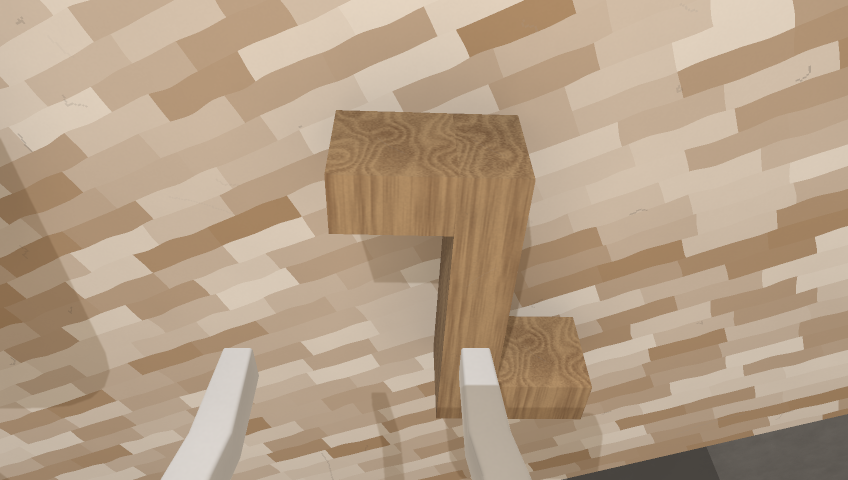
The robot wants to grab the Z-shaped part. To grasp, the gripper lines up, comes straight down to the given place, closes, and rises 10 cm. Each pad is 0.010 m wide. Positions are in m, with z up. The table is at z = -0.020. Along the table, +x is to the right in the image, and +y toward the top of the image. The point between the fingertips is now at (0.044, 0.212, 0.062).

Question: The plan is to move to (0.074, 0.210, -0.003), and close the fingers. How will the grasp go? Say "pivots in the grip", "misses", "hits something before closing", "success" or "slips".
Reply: hits something before closing

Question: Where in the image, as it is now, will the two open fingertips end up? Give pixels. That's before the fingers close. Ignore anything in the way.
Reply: (400, 189) and (547, 190)

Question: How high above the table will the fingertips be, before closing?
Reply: 0.017 m

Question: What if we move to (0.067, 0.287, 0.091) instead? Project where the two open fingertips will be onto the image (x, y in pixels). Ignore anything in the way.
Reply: (303, 125) and (734, 129)

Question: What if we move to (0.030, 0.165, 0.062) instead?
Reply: (234, 475) and (400, 473)

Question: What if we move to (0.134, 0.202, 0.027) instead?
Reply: (619, 278) and (778, 278)
